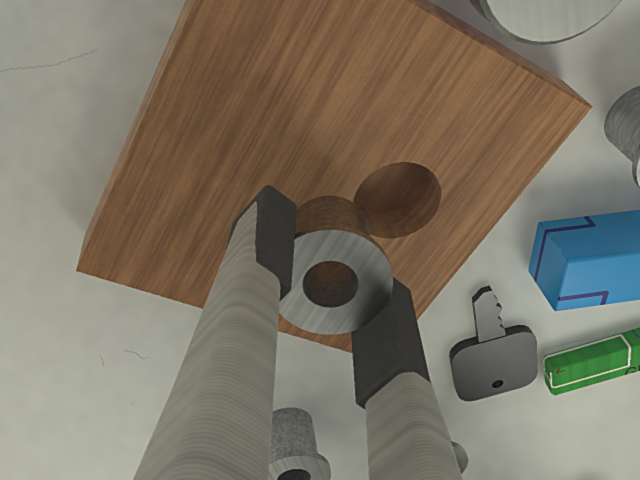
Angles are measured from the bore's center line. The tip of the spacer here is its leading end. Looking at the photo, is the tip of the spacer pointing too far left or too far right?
It's pointing too far right.

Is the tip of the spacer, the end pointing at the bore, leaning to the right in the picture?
Yes

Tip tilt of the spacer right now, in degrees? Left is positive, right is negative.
-6°

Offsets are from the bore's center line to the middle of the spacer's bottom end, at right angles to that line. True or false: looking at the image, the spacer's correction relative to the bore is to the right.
True

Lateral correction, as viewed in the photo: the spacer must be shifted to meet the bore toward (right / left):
Right

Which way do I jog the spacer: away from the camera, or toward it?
away

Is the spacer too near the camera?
Yes

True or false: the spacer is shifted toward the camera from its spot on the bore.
True

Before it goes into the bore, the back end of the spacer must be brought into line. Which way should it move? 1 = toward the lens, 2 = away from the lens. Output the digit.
2

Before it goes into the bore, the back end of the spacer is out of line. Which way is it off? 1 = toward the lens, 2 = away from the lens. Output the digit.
1
